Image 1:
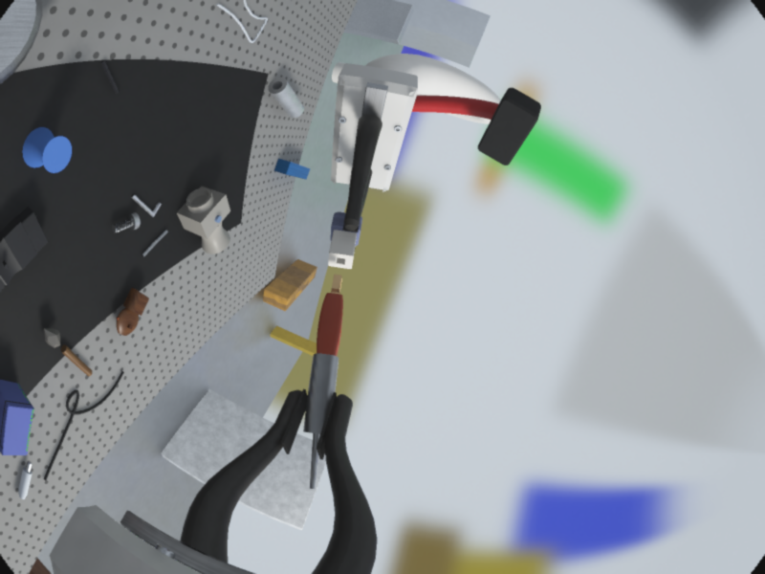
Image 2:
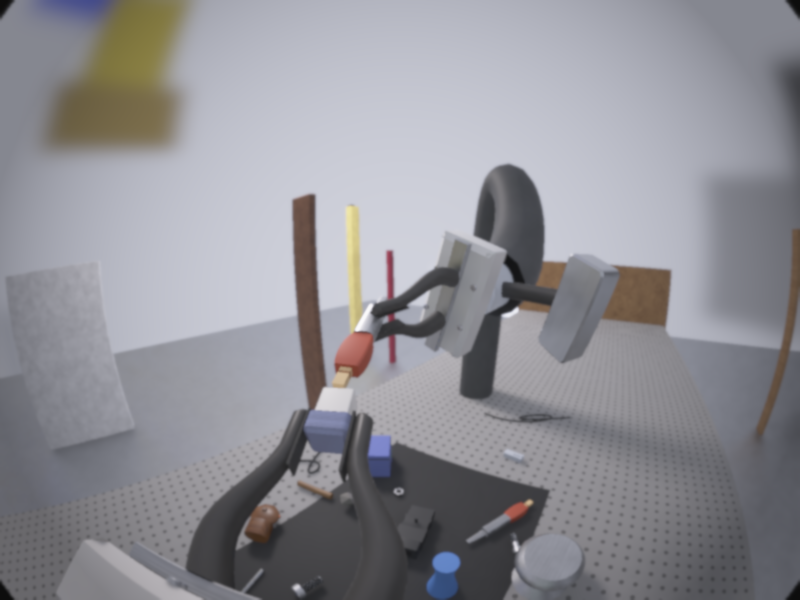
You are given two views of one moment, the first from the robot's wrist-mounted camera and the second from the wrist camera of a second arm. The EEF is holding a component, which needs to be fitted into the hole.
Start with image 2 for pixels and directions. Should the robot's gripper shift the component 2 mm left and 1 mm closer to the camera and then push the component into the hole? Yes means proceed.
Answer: No. That move goes the wrong way. Tilt the component's back end 6 deg left and 3 deg farther from the camera, pivoting on its tip. Move the component 2 mm right and 1 mm closer to the camera. Then guide it straight in.
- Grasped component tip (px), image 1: (337, 277)
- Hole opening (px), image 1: (340, 261)
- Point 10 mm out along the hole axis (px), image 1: (337, 280)
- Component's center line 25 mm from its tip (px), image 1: (330, 326)
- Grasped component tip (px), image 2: (338, 387)
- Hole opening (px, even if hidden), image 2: (340, 398)
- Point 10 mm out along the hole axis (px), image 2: (345, 383)
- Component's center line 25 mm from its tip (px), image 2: (355, 354)
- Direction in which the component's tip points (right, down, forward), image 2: [-0.17, 0.42, -0.89]
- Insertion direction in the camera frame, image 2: [-0.06, 0.42, -0.91]
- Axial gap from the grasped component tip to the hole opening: 7 mm
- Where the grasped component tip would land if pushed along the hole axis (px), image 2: (334, 398)
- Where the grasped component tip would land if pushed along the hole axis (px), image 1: (340, 263)
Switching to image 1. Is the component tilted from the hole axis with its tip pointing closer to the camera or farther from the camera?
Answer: Farther
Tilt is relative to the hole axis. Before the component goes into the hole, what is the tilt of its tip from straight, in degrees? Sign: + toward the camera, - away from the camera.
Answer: -7°
